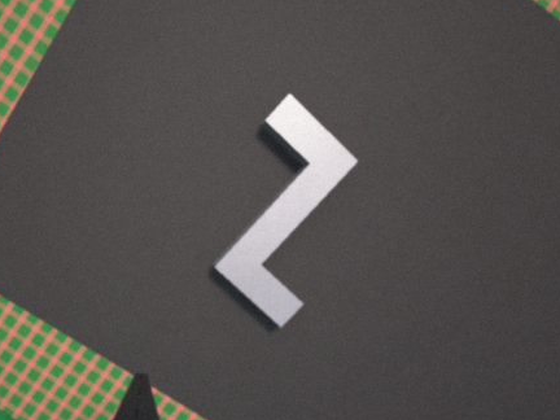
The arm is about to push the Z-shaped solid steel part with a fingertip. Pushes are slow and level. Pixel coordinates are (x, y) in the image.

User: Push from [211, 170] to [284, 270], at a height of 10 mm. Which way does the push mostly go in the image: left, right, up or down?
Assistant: down

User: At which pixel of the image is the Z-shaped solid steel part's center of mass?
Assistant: [282, 214]

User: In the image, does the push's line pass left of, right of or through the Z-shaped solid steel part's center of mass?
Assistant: Left of it

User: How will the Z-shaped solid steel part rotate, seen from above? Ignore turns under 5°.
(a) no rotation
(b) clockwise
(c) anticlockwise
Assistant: c
